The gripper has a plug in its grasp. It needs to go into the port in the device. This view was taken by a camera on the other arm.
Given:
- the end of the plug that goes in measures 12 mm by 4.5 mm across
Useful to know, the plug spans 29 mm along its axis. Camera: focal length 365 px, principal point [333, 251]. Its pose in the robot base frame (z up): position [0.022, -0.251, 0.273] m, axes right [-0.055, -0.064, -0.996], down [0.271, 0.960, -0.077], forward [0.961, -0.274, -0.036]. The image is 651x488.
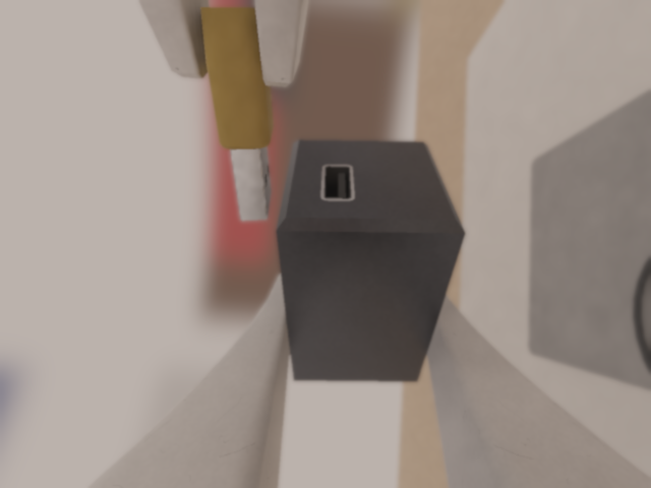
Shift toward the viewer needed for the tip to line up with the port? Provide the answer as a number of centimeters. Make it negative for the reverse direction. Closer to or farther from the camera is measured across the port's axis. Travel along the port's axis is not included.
-0.91
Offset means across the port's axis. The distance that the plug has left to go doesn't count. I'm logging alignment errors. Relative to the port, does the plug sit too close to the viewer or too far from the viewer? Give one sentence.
It sits too close to the viewer.
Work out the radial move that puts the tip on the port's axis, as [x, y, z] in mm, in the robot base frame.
[5.1, -9.7, -14.1]
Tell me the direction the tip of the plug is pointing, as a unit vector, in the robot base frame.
[0.73, 0.67, -0.08]
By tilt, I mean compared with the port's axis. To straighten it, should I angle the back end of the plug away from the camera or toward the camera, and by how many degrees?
Toward the camera, 9.8 degrees
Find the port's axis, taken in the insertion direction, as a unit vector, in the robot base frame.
[0.84, 0.54, -0.07]
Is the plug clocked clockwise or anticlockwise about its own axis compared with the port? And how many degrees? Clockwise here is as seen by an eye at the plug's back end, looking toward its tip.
anticlockwise, 5.4°
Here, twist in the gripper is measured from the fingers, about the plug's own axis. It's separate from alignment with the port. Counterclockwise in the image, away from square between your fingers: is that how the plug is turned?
Yes
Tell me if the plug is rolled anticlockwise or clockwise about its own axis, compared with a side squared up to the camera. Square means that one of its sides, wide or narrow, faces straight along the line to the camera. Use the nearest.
clockwise
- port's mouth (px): [337, 181]
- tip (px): [257, 205]
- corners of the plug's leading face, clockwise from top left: [248, 193], [271, 192], [268, 220], [240, 221]
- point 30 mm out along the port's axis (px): [341, 3]
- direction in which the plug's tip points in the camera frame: [0.00, 0.85, 0.52]
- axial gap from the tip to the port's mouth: 0.12 cm
